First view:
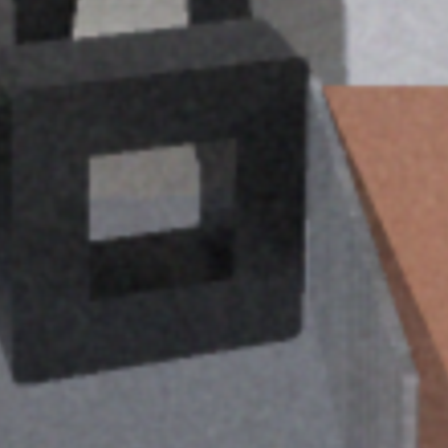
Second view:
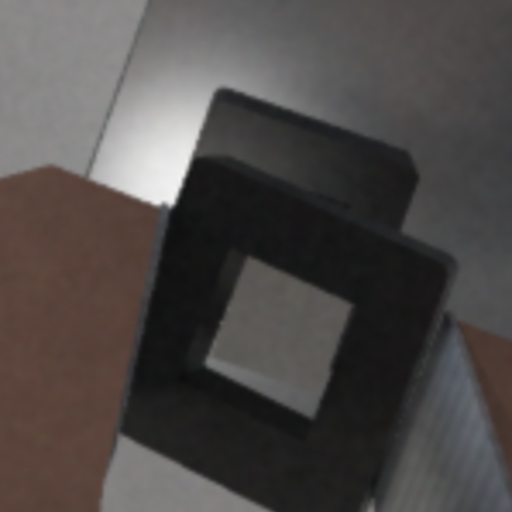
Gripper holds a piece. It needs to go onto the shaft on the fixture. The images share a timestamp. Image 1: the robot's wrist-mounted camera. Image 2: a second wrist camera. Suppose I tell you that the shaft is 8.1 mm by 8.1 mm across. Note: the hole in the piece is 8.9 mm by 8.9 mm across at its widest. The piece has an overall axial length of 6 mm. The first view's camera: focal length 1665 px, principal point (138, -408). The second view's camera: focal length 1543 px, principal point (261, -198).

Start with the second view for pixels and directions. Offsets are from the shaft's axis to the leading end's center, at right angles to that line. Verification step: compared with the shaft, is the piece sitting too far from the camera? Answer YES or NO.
NO

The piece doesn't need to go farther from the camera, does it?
Yes, it does.

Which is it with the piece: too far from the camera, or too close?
Too close to the camera, 1 mm.

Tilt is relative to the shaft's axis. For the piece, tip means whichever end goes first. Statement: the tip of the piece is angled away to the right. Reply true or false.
true

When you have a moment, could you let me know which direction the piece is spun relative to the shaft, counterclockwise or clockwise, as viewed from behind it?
Clockwise

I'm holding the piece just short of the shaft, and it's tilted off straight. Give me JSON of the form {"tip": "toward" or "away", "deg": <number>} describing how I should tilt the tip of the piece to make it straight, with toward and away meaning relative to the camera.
{"tip": "toward", "deg": 14}

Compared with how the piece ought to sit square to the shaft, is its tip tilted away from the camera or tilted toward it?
Away from the camera
